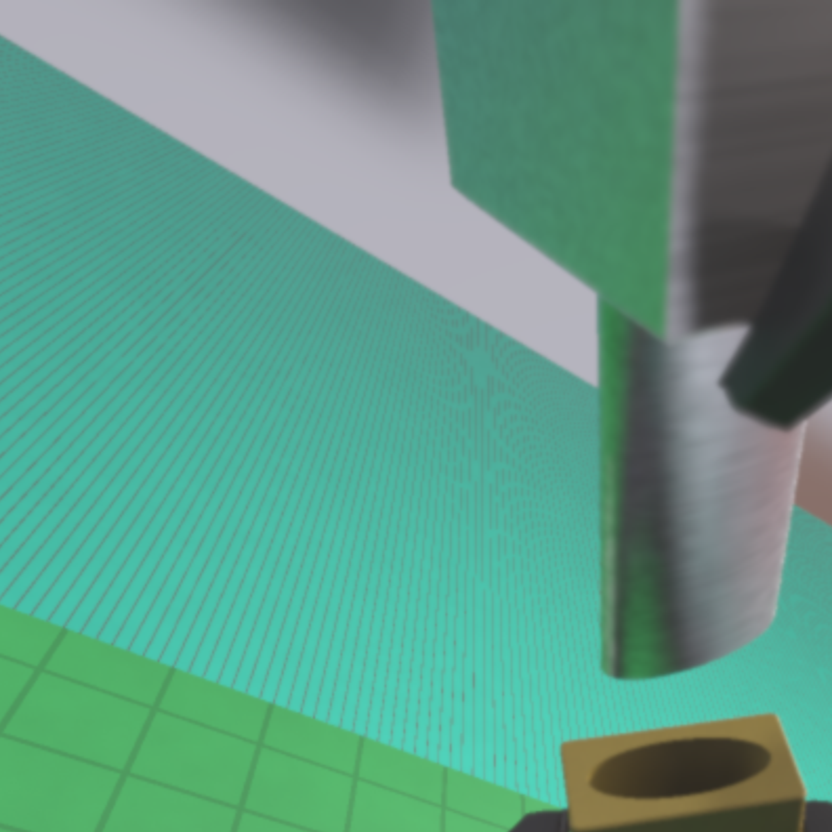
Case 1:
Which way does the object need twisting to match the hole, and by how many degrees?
Clockwise, 23°
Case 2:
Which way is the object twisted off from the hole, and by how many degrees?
Counterclockwise, 23°
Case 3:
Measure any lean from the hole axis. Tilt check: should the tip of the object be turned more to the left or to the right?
right
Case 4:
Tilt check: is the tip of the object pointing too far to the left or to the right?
left
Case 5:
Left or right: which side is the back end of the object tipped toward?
Right
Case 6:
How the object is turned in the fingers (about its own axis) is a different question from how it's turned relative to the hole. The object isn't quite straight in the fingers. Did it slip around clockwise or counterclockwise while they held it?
It slipped around counterclockwise, 23 degrees.
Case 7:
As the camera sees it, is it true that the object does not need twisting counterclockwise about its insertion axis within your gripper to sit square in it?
Yes
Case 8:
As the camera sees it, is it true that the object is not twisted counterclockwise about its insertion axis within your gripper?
No
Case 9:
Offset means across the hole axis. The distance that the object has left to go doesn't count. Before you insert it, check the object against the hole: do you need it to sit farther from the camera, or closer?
Closer
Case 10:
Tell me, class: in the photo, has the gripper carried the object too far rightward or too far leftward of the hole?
It has carried it too far rightward.
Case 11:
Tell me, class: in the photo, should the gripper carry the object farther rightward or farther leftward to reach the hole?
It should carry it farther leftward.
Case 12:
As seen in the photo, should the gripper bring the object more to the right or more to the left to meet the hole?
It should bring it more to the left.
